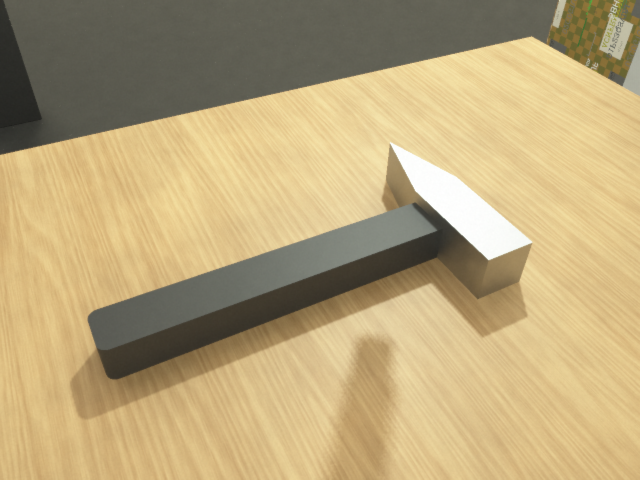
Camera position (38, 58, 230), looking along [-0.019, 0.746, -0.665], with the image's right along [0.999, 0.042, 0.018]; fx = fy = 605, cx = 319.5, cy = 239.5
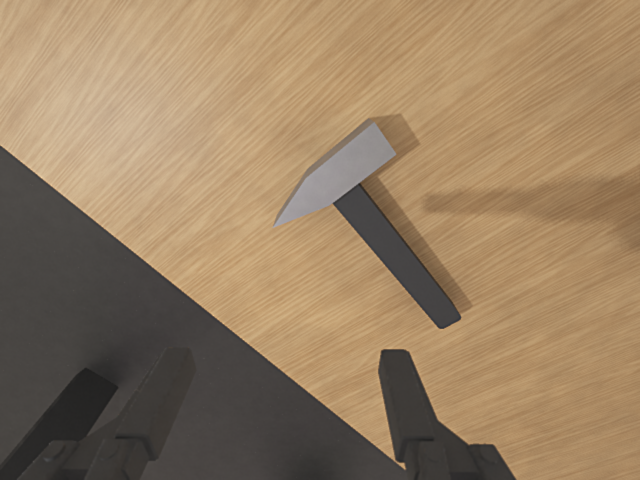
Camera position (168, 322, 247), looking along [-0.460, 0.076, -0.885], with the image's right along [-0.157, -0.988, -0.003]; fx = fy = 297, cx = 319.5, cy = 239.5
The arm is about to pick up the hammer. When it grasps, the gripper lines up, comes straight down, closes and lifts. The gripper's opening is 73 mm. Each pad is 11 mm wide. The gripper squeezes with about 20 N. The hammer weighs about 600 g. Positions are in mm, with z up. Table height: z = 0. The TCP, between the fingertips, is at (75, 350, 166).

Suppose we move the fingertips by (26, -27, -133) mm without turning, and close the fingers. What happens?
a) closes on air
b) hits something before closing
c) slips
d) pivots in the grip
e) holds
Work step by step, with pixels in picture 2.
Open fingertips: (284, 184) and (382, 185)
Their height above the table: 33 mm
Way in: clear.
Between the pads: nothing. They close 4 mm short of it.
Answer: a

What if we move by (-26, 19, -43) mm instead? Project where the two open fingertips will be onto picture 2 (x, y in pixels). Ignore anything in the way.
(206, 331) and (335, 332)

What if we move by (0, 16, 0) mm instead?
(157, 363) and (340, 365)
